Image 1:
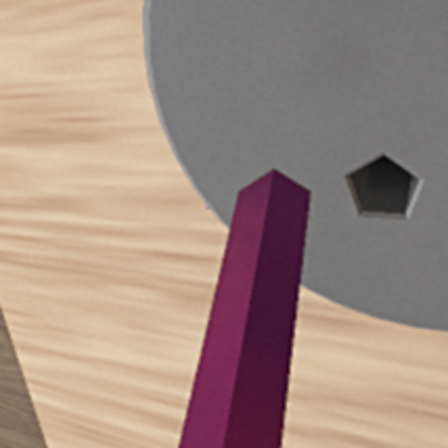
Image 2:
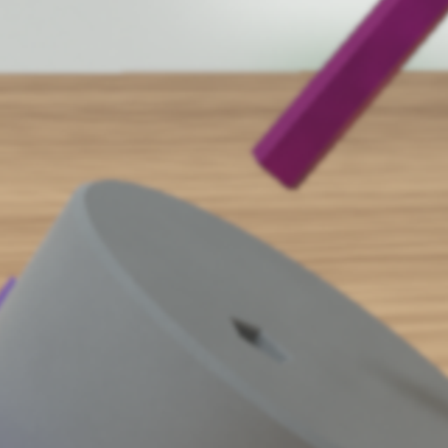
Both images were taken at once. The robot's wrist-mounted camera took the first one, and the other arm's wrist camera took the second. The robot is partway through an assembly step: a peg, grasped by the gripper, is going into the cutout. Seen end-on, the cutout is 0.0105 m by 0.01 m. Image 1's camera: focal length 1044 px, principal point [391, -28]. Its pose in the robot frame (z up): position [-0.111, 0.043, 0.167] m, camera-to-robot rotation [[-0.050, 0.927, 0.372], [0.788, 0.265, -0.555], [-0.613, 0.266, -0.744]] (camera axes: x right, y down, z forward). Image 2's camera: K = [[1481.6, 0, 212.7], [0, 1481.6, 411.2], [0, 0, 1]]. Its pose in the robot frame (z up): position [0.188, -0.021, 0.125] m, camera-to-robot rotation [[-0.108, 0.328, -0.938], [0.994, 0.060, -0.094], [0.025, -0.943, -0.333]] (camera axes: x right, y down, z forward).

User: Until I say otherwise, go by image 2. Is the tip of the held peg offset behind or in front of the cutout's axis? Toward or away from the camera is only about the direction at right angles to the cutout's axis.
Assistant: Behind
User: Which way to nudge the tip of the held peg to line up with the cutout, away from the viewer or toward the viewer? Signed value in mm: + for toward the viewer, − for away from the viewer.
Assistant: 8
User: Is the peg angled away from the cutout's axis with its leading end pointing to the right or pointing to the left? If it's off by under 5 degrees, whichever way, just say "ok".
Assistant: Left
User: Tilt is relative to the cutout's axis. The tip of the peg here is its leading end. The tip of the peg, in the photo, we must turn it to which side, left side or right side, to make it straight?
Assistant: right
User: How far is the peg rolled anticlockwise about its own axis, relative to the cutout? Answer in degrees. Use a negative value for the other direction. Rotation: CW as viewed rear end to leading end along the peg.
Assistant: 0
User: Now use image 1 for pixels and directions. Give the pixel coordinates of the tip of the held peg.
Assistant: [275, 201]
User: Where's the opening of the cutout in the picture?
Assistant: [384, 189]
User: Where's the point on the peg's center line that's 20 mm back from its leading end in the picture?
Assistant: [257, 302]
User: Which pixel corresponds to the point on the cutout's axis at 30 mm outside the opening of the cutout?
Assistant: [357, 321]
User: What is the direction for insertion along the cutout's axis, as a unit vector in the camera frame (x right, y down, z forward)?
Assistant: [0.10, -0.34, 0.94]
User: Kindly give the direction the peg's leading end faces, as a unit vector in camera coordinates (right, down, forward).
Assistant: [-0.01, -0.35, 0.94]
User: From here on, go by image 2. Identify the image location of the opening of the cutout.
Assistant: [261, 340]
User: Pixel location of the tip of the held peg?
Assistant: [273, 172]
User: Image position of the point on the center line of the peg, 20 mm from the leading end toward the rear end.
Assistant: [362, 69]
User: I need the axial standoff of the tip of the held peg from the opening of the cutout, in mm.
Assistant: 20
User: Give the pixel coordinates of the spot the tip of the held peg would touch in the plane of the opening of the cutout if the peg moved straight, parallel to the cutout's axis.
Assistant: [199, 280]
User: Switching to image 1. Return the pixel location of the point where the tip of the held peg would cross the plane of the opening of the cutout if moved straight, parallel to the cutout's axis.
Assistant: [303, 125]
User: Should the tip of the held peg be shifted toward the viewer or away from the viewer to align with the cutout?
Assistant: Away
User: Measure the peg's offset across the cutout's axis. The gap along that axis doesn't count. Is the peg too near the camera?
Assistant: Yes
